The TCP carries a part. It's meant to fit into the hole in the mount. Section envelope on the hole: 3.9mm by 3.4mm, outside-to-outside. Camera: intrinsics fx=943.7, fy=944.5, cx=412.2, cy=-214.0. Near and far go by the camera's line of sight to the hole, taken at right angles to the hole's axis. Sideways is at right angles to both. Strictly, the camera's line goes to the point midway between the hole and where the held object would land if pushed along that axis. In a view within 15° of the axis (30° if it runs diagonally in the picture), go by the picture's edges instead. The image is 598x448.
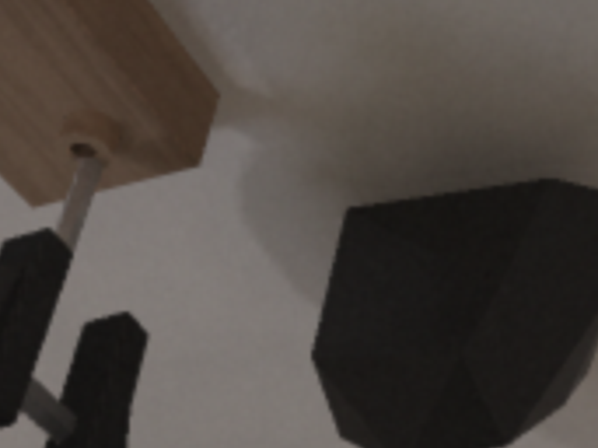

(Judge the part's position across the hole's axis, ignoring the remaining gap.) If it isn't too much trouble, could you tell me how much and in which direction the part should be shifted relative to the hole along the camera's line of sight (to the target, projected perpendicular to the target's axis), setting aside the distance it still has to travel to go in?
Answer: 1.4 mm toward the camera
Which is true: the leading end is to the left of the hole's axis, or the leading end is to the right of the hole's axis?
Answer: right
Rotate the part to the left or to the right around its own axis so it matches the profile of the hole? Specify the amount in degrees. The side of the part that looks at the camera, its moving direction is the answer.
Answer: Hard to tell from this view: probably between 12° left and 40° right. A closer look or another angle would help.
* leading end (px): (92, 163)
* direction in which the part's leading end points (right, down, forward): [0.00, -0.48, 0.87]
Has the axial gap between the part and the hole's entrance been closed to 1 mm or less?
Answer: yes
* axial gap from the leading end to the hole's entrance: 0.2 mm
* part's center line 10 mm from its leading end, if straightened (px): (66, 227)
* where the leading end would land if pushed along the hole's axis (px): (92, 162)
